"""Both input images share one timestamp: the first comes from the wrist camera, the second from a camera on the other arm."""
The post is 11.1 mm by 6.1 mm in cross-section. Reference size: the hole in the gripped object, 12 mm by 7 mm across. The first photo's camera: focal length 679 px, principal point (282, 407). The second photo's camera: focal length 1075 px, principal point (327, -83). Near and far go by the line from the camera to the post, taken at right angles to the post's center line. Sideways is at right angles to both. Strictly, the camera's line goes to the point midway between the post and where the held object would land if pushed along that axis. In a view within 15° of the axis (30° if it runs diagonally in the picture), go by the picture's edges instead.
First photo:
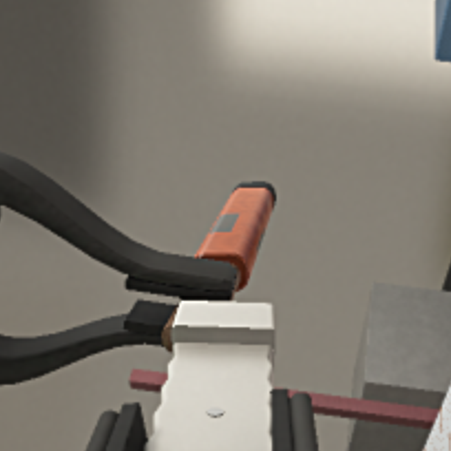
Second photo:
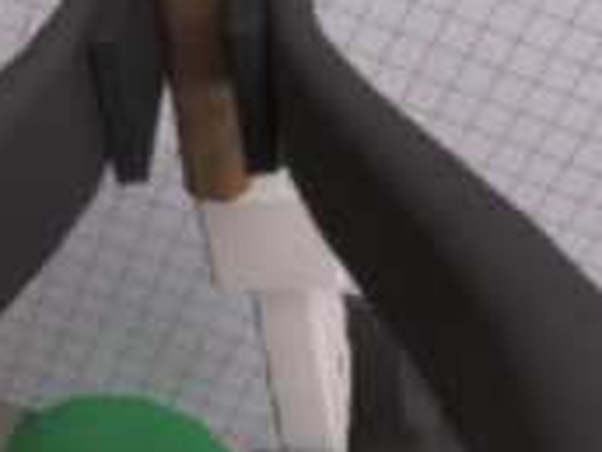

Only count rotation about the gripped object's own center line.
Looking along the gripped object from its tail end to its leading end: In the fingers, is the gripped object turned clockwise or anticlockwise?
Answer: Clockwise

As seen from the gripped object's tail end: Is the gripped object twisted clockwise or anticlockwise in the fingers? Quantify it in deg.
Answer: Clockwise, 8°
